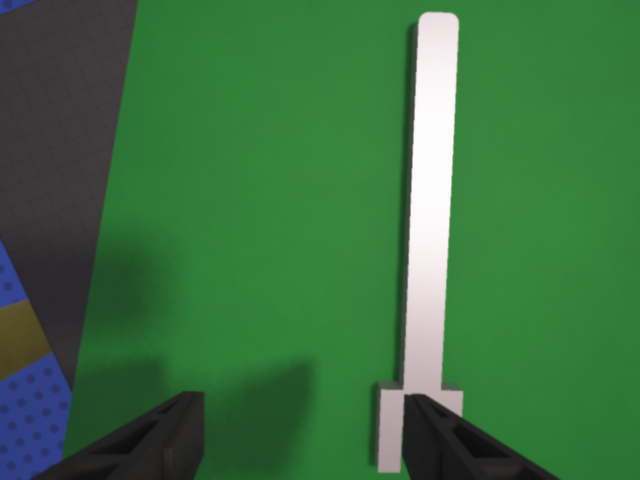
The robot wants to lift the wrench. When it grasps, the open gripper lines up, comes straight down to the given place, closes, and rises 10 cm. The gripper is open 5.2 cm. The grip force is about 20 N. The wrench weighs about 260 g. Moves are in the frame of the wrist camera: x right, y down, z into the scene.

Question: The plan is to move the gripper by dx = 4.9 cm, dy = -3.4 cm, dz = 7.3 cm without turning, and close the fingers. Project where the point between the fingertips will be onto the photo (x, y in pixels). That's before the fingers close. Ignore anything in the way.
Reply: (424, 273)

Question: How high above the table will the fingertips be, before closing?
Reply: 0.5 cm

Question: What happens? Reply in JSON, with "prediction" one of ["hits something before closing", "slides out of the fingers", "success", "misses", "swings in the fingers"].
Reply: {"prediction": "success"}
